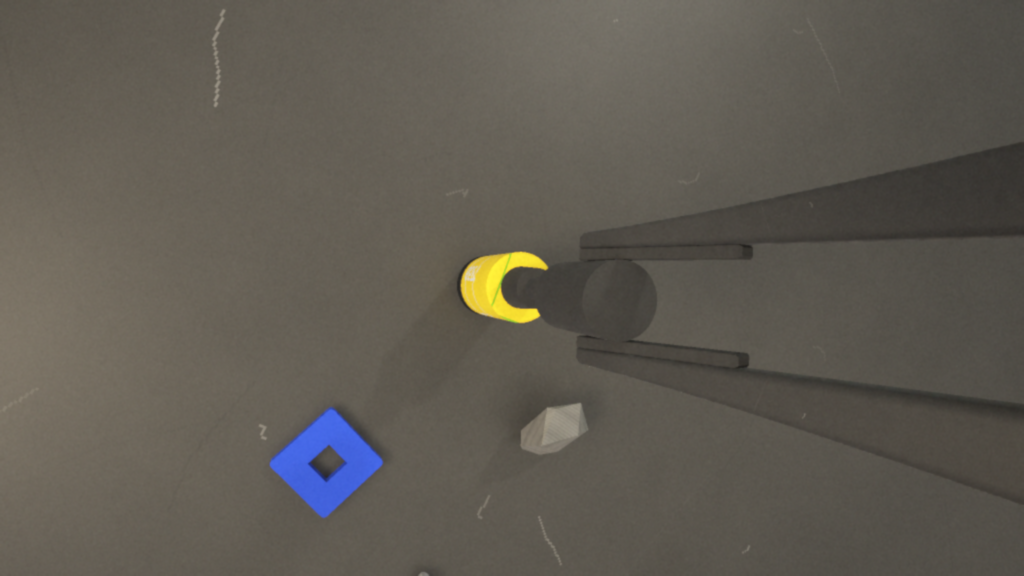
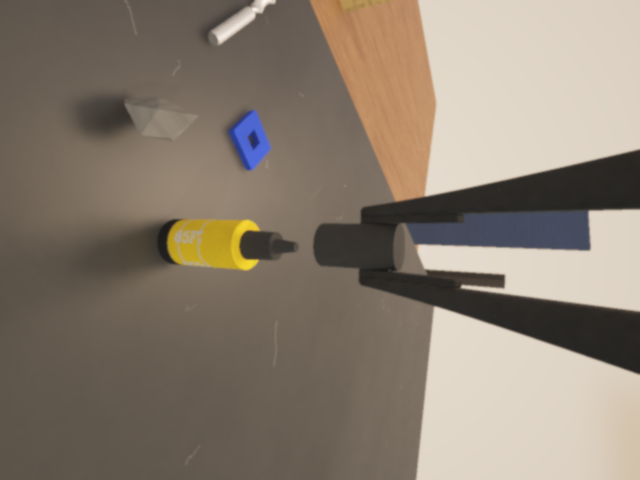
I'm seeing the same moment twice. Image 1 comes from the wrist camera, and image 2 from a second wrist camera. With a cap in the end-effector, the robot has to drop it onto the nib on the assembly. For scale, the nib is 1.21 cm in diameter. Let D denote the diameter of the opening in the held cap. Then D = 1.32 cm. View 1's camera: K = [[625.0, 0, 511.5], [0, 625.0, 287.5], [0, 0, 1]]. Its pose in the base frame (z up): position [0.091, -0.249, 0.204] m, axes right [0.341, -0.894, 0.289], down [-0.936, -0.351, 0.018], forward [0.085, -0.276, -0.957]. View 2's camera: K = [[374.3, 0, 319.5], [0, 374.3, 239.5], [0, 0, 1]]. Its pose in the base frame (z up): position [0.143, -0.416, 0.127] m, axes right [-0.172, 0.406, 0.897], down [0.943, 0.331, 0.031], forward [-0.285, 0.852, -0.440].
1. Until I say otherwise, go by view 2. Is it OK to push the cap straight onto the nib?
Not yet. Shift the cap 1.3 mm toward the bottom of the picture. Then guide it straight on.

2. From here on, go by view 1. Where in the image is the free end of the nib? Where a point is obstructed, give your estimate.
(548, 289)

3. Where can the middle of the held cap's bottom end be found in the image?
(565, 295)

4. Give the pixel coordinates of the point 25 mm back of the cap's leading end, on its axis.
(613, 300)

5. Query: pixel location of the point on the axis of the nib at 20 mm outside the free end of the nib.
(579, 290)

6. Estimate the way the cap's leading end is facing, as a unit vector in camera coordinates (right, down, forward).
[-0.29, -0.02, 0.96]

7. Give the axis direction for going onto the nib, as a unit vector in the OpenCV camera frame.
[-0.29, -0.02, 0.96]

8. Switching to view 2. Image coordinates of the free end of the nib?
(296, 247)

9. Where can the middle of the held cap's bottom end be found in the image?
(322, 244)

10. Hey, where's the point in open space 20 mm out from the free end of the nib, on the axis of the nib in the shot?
(345, 249)

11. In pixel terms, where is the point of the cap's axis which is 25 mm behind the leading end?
(390, 247)

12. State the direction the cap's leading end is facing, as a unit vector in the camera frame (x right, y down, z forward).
[-0.90, -0.03, 0.44]

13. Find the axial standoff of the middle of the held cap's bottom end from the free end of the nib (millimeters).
11.0 mm

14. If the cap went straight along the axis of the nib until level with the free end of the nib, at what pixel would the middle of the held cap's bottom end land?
(296, 243)

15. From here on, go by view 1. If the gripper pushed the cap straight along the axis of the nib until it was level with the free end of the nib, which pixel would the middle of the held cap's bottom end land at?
(549, 294)
